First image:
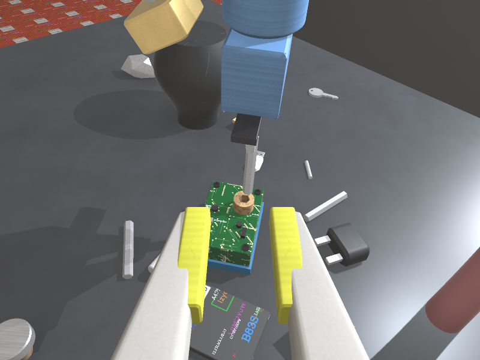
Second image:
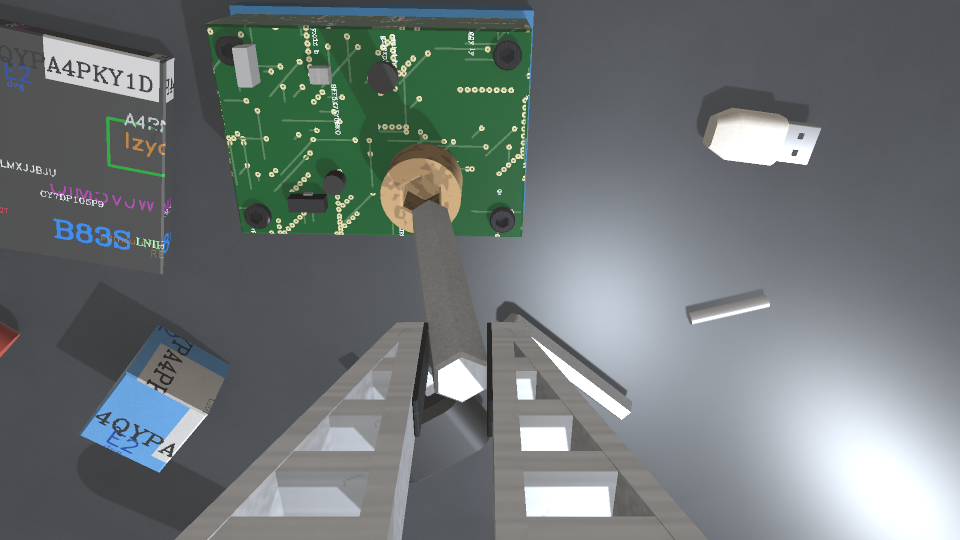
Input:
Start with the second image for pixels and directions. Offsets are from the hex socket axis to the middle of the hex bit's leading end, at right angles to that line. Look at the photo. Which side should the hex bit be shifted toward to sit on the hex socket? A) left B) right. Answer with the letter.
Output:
A
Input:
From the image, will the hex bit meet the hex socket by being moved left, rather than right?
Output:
Yes
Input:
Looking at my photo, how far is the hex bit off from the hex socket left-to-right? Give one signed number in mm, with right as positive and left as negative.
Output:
+3 mm
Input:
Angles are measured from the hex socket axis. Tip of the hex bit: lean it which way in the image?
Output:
Right
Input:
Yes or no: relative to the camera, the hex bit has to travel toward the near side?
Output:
Yes
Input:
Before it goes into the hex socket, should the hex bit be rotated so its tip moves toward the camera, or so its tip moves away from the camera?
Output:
It should be rotated so its tip moves toward the camera.
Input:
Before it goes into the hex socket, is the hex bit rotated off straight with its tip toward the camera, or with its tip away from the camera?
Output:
It's rotated with its tip away from the camera.
